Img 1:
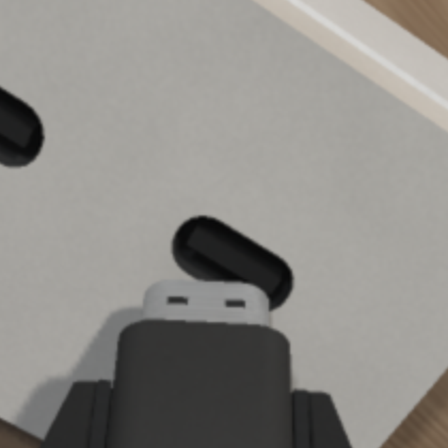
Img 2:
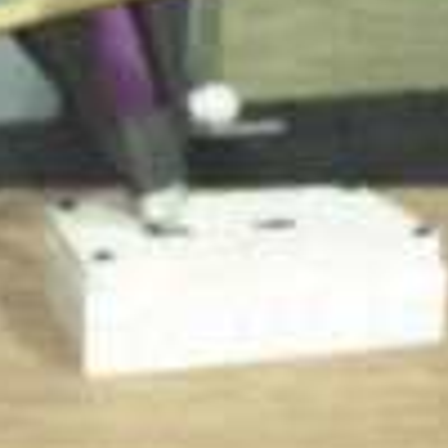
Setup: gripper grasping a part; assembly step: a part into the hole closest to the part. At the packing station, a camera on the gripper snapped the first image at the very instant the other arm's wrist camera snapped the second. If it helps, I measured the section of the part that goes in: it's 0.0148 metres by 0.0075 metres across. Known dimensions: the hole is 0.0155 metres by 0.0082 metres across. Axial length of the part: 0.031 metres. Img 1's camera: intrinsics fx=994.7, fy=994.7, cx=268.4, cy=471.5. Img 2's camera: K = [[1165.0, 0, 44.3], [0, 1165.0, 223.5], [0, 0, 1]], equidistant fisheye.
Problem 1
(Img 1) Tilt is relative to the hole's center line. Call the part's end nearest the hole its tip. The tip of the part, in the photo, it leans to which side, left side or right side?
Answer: left
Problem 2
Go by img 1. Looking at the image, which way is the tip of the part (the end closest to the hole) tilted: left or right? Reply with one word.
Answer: left
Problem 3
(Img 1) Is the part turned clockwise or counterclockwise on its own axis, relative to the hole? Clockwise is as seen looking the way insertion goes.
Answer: Counterclockwise
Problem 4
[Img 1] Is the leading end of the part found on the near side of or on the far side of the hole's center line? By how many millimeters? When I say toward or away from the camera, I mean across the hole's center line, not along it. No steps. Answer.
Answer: Far side, 3.8 mm
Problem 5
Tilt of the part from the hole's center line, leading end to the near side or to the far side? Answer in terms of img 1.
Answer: Near side
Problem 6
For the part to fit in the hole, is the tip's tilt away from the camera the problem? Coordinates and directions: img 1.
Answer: No
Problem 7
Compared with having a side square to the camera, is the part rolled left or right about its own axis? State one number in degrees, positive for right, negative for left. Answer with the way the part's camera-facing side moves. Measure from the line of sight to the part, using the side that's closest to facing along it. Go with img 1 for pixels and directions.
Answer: 0
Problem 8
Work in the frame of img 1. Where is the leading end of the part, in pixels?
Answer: (206, 303)
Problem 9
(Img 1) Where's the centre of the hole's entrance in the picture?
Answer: (232, 265)
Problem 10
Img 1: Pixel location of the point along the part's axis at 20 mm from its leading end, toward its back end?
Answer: (201, 435)
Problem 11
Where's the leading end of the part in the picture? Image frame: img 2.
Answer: (166, 214)
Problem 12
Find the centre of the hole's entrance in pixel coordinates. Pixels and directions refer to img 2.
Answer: (168, 231)
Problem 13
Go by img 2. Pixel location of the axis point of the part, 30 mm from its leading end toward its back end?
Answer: (137, 117)
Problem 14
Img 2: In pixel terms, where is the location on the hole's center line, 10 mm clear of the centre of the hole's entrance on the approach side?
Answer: (168, 198)
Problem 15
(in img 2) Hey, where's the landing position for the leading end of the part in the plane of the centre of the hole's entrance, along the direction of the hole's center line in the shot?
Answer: (166, 227)
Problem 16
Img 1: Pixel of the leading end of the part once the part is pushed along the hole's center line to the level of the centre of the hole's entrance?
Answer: (211, 288)
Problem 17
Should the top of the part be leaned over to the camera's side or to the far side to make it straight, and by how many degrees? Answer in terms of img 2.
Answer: To the camera's side, 8 degrees.
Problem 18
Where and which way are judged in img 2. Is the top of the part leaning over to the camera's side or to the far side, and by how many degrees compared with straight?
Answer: To the far side, 8 degrees.
